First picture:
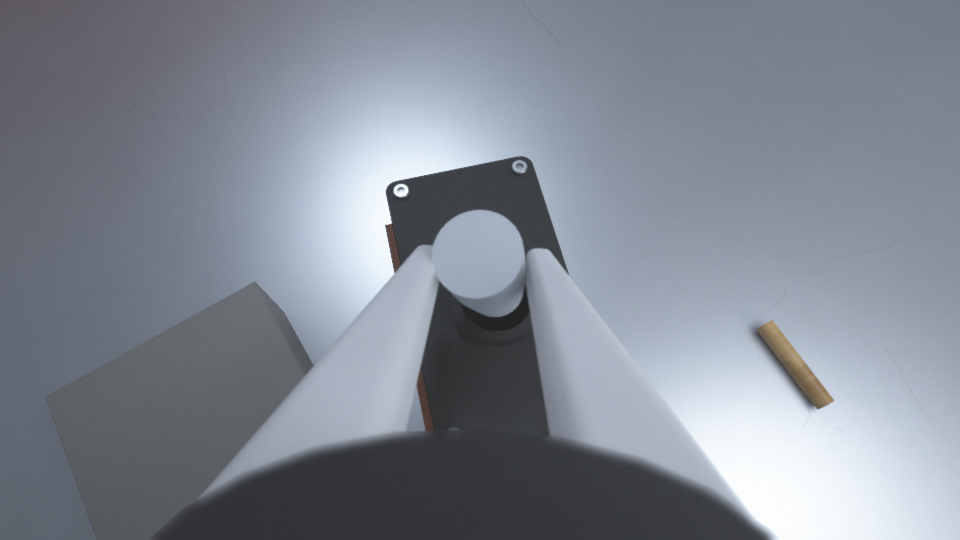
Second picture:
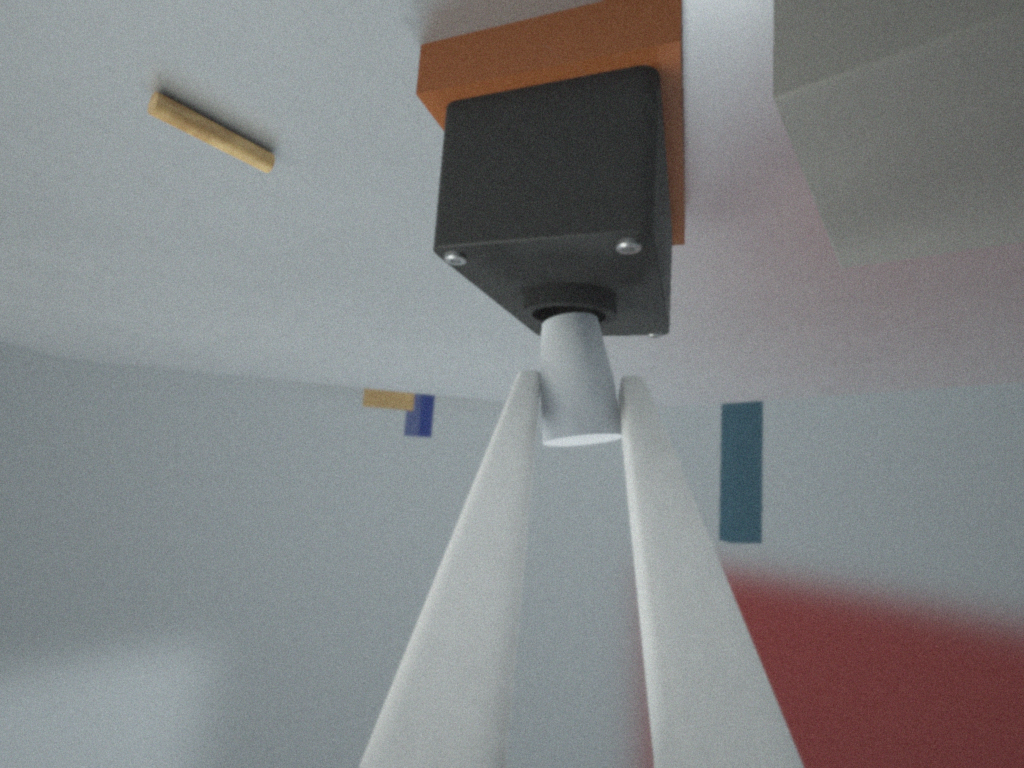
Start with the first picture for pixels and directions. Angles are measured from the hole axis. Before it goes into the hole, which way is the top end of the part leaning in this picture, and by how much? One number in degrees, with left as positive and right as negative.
8.5°
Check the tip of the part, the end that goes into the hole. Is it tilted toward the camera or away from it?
Away from it
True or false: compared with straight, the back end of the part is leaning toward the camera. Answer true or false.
true
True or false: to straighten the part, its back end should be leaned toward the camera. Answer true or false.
false
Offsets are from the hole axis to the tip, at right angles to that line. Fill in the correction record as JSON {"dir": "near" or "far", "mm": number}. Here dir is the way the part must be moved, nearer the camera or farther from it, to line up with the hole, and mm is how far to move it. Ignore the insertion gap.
{"dir": "near", "mm": 1}
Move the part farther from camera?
No
